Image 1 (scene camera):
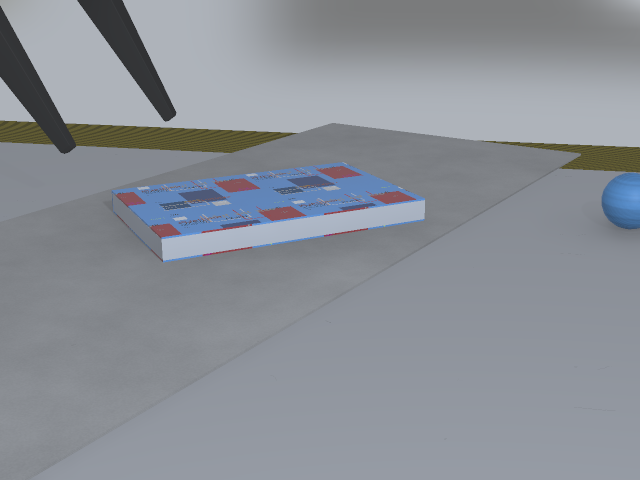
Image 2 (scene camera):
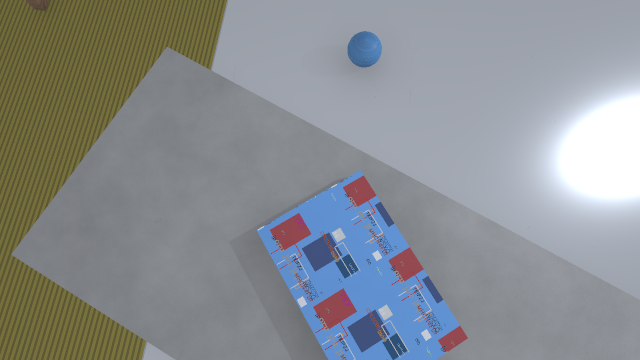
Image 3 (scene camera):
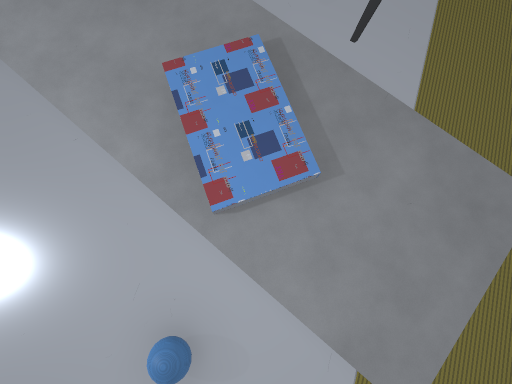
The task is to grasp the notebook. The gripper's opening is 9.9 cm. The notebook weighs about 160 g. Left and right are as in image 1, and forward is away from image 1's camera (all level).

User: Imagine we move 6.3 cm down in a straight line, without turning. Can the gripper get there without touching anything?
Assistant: No
